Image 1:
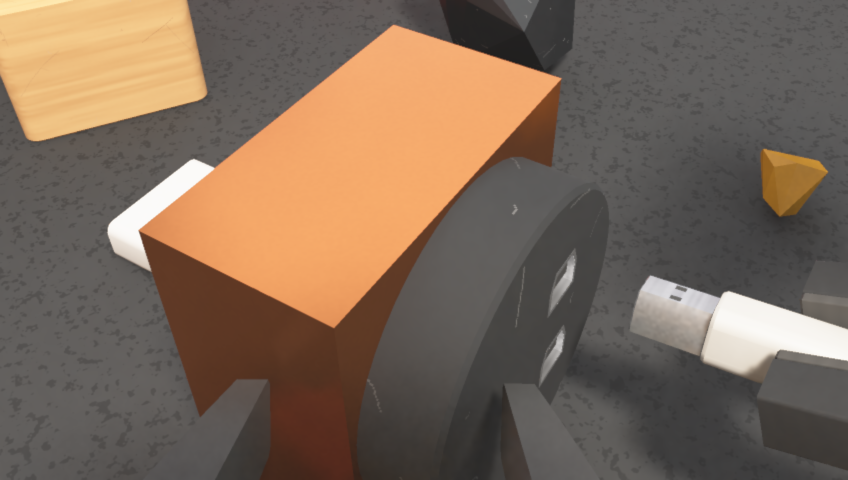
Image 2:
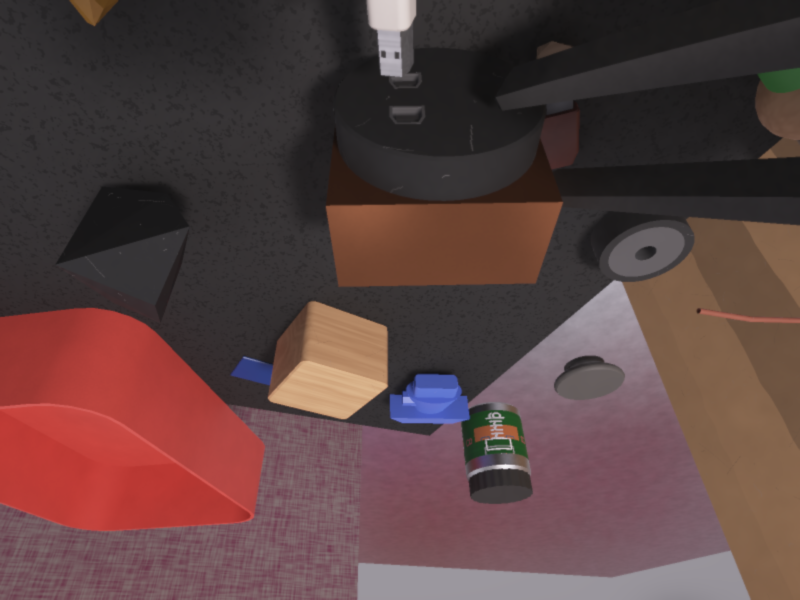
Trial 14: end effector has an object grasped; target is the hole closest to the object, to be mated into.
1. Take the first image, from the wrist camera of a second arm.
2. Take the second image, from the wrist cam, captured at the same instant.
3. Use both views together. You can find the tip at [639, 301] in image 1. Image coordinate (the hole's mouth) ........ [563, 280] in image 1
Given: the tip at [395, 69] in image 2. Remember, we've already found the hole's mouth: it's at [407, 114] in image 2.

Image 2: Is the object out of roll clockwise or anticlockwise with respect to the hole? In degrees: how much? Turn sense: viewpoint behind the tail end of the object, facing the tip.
Clockwise, 16 degrees
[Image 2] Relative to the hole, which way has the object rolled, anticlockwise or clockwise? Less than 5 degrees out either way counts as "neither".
Clockwise
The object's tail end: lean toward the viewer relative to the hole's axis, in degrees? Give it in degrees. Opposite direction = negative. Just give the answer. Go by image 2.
3
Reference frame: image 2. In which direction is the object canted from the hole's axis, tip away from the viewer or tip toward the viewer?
Away
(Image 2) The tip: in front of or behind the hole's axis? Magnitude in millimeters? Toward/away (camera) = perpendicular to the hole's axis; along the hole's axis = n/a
Behind, 0.9 mm
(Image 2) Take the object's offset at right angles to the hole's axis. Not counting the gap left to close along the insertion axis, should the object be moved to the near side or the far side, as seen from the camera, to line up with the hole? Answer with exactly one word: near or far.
near
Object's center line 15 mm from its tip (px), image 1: [731, 332]
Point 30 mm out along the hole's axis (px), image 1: [740, 354]
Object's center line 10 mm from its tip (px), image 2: [393, 29]
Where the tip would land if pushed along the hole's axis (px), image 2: [395, 113]
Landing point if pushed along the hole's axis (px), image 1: [570, 272]
